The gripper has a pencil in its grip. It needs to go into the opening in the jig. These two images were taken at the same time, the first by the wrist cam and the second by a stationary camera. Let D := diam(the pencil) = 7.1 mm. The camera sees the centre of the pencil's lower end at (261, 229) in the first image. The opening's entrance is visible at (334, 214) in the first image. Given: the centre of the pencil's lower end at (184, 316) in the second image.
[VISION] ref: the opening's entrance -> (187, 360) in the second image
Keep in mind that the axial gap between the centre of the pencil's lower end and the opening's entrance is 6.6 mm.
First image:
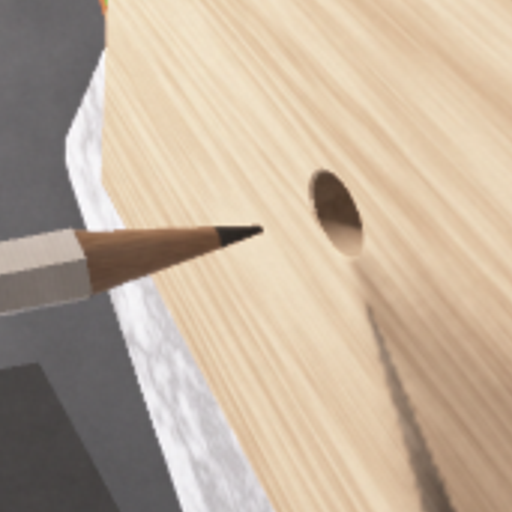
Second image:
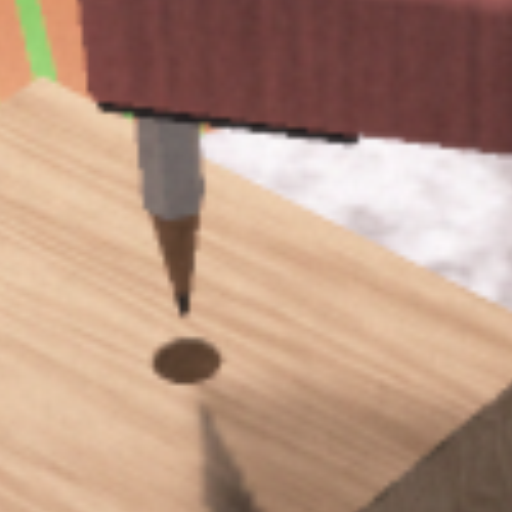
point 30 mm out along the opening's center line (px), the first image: (3, 278)
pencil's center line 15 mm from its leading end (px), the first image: (95, 261)
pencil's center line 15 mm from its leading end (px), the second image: (175, 212)
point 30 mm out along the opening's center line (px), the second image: (168, 151)
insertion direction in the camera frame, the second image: [-0.03, 0.75, 0.66]
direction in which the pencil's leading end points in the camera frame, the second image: [-0.03, 0.75, 0.66]
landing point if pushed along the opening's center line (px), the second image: (188, 360)
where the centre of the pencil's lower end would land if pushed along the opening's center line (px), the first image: (335, 214)
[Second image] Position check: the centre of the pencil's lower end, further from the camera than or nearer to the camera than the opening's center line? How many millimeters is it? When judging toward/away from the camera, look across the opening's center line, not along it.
0.0 mm
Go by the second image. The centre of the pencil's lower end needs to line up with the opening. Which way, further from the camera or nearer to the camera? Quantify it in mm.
0.0 mm
